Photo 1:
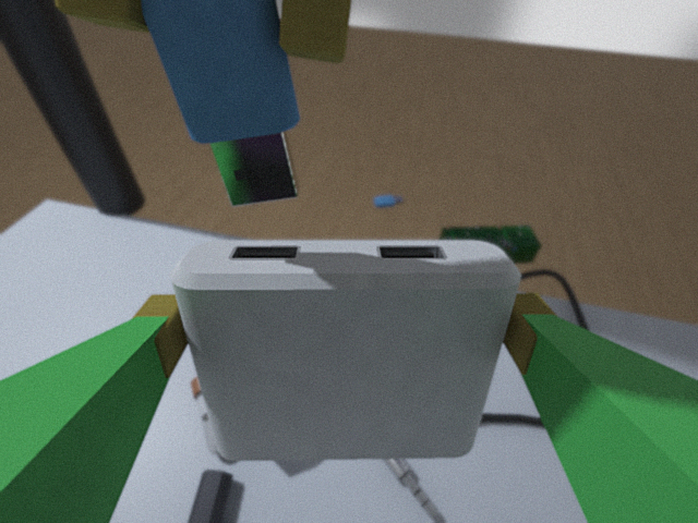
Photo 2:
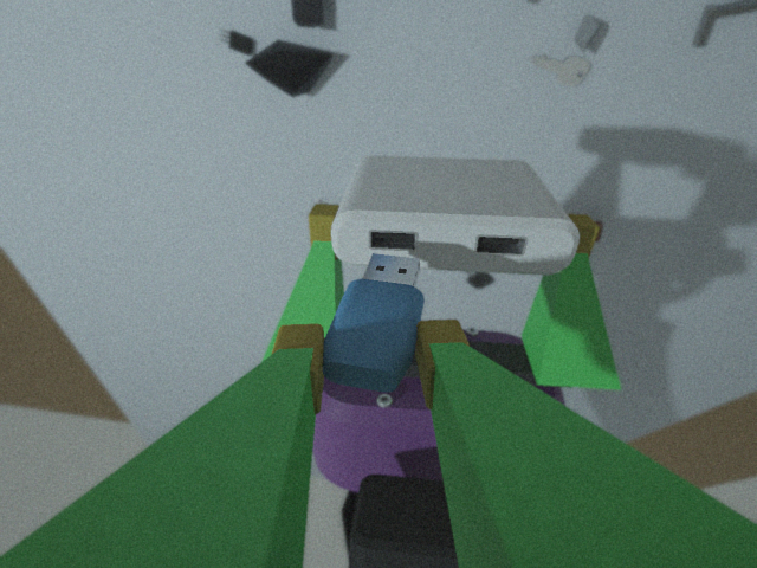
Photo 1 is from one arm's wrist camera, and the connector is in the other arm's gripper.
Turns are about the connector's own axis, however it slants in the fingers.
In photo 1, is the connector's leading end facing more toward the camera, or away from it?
away
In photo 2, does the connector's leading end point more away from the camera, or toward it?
away
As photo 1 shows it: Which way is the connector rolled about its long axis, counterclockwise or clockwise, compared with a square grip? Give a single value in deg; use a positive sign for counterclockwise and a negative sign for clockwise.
2
